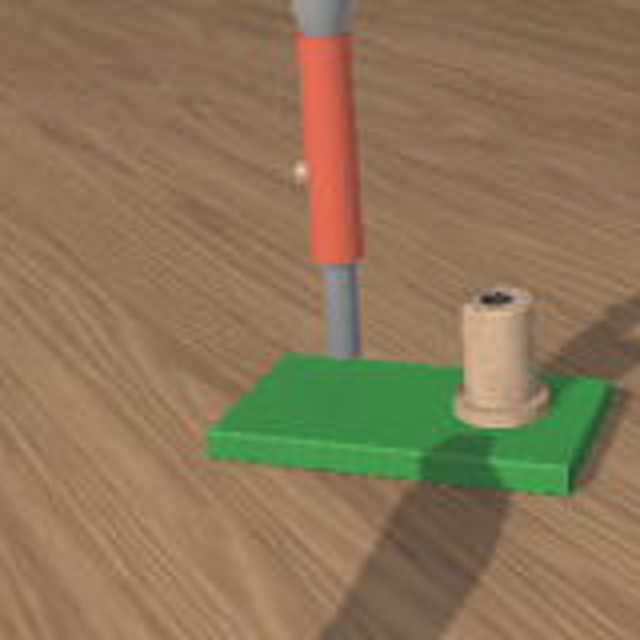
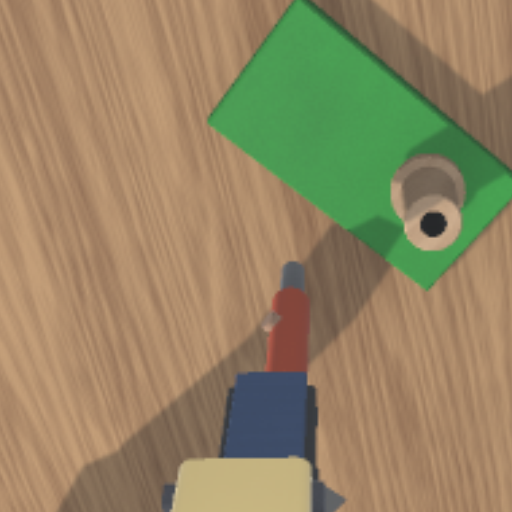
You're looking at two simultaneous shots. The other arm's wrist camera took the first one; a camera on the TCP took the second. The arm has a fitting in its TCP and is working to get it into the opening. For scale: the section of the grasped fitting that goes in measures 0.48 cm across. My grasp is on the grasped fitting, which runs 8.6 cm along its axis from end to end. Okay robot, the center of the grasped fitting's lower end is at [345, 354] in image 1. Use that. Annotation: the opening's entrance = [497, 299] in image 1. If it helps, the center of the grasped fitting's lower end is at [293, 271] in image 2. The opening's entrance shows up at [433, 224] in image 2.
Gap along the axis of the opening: 0.3 mm
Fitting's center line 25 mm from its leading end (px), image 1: [334, 193]
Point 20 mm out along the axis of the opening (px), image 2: [440, 265]
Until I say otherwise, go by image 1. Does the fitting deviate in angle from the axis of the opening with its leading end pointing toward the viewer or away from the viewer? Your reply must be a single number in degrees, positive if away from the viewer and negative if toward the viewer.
0
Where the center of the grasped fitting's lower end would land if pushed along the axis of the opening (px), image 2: [293, 270]
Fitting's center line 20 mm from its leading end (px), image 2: [290, 315]
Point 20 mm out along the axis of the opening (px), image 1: [492, 181]
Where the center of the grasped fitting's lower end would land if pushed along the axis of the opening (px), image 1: [345, 356]
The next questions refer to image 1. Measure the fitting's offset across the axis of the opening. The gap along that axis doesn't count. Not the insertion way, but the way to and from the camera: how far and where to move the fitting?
18.3 mm farther from the camera
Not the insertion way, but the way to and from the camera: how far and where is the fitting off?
18.3 mm too close to the camera
